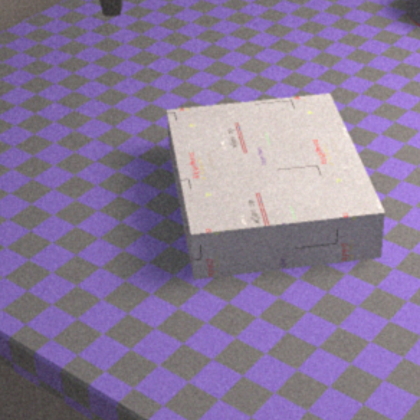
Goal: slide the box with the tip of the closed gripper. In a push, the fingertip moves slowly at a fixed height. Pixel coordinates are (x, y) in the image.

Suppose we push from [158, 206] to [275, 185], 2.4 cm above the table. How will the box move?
It slides, and turns counterclockwise by about 10° (seen from above).

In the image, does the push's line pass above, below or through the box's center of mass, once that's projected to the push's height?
Below it

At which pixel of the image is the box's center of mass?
[267, 179]

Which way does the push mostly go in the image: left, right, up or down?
right
